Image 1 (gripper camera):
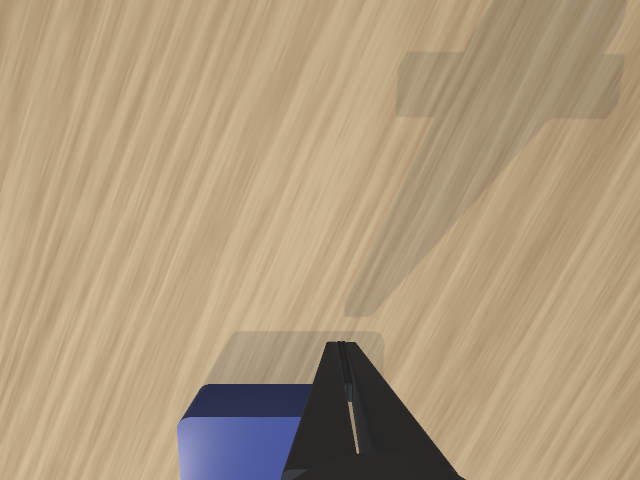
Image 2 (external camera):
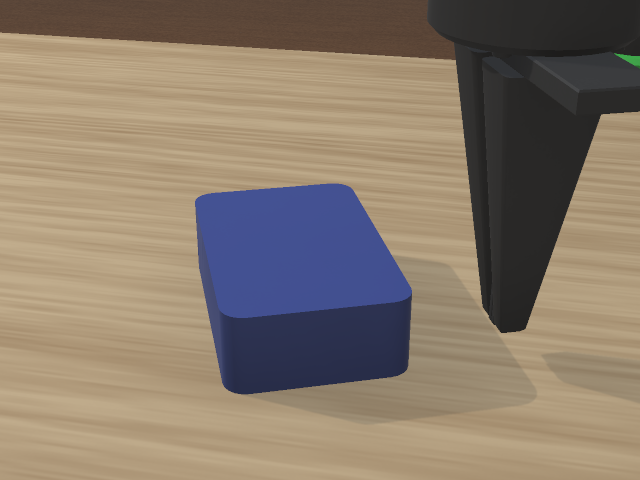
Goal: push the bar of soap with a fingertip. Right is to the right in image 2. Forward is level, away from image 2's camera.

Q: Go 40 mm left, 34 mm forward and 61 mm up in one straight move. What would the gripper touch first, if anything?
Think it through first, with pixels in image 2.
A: Path of the gripper's tip: [503, 320] to [374, 94]
Height above the table: 12 mm to 73 mm
Nothing is in the way.
Answer: Nothing
